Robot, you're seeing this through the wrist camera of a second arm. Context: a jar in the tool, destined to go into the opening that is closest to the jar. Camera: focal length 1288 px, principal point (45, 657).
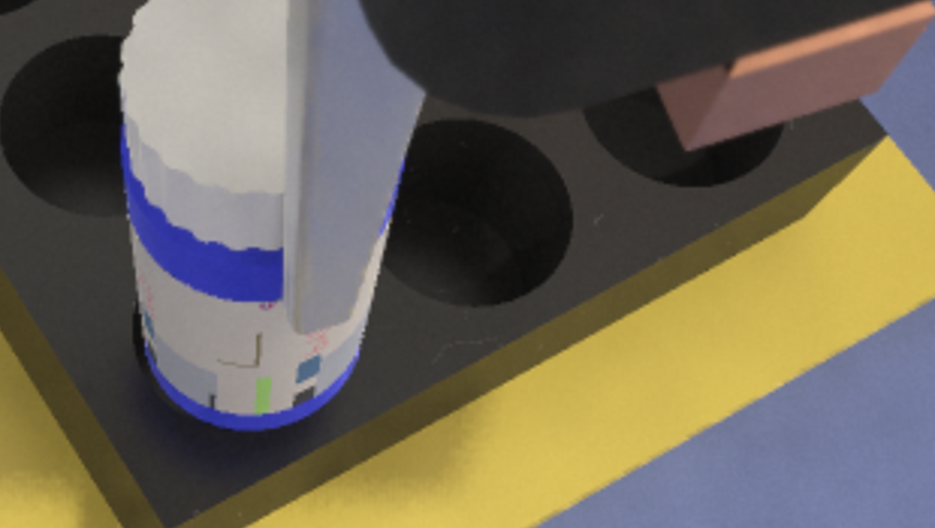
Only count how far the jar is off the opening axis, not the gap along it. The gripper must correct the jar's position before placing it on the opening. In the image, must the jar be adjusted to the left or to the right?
To the left

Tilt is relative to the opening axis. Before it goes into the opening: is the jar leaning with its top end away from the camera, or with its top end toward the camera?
toward

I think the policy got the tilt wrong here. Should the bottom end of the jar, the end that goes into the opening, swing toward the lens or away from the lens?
toward

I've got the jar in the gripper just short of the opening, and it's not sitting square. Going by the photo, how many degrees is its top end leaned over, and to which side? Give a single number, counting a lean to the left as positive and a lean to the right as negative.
7°

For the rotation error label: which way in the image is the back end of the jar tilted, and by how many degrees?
Left, 7°

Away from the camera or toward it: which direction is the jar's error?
Toward the camera.

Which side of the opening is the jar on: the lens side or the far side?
the lens side
